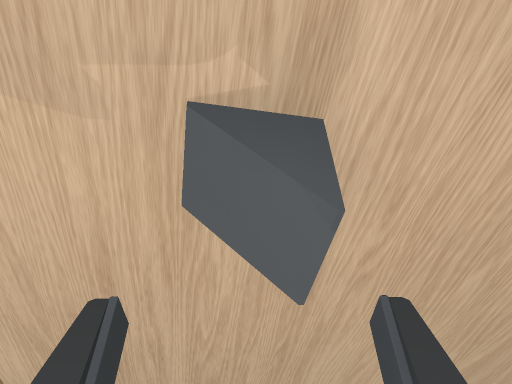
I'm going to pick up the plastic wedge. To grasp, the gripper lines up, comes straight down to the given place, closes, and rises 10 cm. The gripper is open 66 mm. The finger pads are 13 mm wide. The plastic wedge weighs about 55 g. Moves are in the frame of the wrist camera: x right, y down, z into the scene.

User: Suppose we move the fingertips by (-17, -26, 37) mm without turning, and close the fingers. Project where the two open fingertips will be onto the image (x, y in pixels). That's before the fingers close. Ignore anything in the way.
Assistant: (109, 205) and (295, 204)

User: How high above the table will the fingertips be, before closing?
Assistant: 22 mm

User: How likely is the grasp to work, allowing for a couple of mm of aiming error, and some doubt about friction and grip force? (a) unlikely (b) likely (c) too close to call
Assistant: a

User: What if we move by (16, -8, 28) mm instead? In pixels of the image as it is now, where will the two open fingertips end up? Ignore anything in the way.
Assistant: (200, 261) and (398, 261)
